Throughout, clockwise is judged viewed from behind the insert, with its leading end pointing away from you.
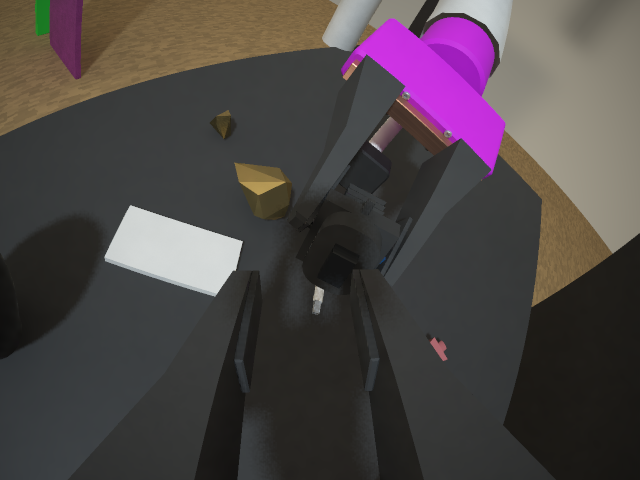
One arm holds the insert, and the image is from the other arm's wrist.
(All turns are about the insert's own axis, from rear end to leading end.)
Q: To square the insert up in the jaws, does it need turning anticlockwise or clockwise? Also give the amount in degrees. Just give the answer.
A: 13° anticlockwise
